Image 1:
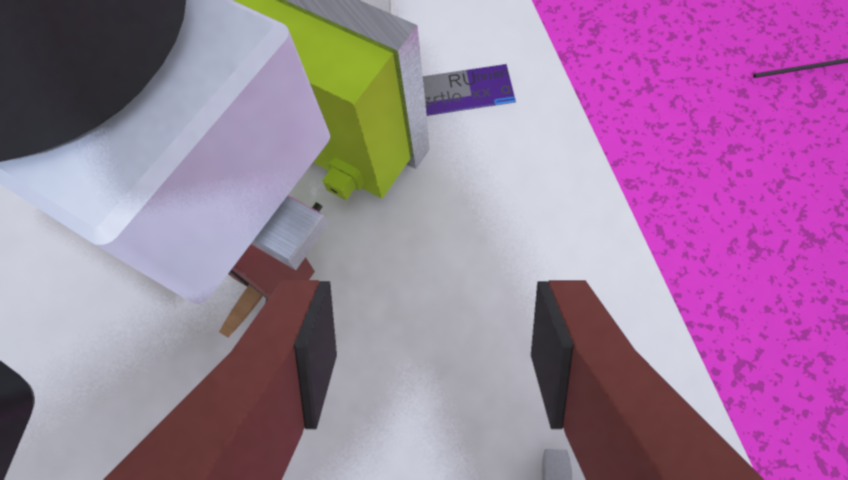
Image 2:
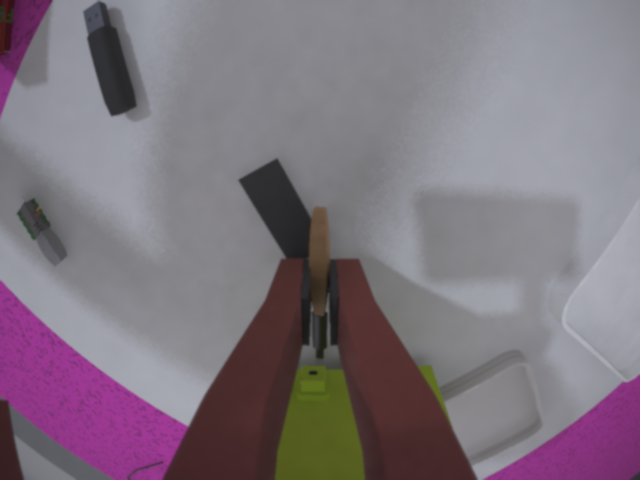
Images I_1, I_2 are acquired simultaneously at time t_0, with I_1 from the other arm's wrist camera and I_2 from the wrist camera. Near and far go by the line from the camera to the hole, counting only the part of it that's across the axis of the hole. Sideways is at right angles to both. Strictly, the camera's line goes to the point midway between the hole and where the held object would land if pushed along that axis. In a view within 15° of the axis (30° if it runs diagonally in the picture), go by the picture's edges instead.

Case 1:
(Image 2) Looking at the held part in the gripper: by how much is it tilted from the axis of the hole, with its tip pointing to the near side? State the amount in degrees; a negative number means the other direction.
0
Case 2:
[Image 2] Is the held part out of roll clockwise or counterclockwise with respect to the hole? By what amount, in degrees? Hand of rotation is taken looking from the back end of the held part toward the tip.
Unclear from this view: probably between 47° clockwise and 9° clockwise. I'd look again from closer, or from another side.
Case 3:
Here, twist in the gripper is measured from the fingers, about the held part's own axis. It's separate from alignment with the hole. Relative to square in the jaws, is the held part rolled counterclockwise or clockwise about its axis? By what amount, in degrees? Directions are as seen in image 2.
Unclear from this view: probably between 42° clockwise and 3° clockwise. I'd look again from closer, or from another side.
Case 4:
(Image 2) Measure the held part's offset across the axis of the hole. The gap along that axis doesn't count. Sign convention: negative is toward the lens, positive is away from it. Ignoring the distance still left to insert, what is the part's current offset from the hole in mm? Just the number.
2
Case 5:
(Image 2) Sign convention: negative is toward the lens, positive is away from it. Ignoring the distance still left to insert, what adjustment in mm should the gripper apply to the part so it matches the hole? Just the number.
-2
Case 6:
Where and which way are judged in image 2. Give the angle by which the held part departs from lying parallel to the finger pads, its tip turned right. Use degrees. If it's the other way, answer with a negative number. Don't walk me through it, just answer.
0
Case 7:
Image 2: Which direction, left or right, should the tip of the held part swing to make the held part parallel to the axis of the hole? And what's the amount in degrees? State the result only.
0°
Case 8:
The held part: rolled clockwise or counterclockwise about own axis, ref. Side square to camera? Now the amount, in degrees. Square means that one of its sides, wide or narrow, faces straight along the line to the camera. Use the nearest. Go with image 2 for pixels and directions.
Hard to tell from this view: probably between 42° clockwise and 4° clockwise. A closer look or another angle would help.
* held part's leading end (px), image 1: (319, 204)
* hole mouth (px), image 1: (333, 190)
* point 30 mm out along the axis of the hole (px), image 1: (291, 249)
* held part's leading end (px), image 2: (319, 357)
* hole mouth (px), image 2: (313, 372)
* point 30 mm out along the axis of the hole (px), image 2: (312, 318)
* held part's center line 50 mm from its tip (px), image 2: (319, 247)
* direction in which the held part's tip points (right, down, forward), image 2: [0.00, 0.91, 0.42]
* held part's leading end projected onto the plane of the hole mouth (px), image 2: (319, 369)
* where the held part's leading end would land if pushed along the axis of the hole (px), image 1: (329, 190)
